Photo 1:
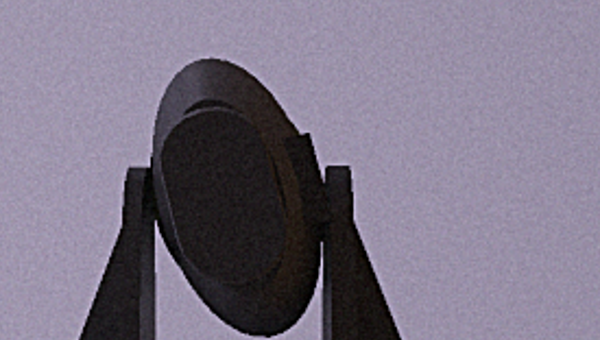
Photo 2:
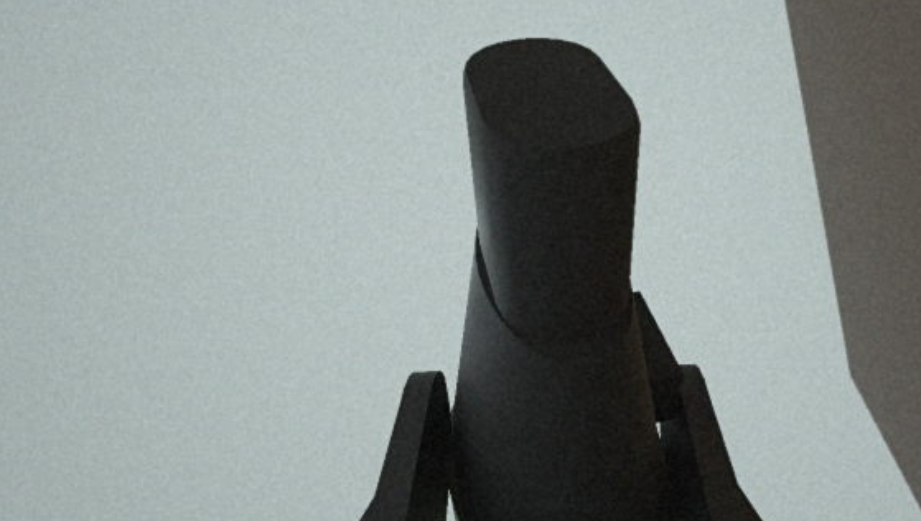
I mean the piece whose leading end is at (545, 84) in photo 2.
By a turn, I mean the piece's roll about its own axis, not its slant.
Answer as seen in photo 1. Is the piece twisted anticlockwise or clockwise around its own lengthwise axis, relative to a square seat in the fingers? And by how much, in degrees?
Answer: anticlockwise, 13°
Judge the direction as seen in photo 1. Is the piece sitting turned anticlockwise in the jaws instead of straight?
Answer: yes
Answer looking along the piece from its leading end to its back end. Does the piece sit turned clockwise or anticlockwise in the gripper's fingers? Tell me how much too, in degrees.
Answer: anticlockwise, 13°
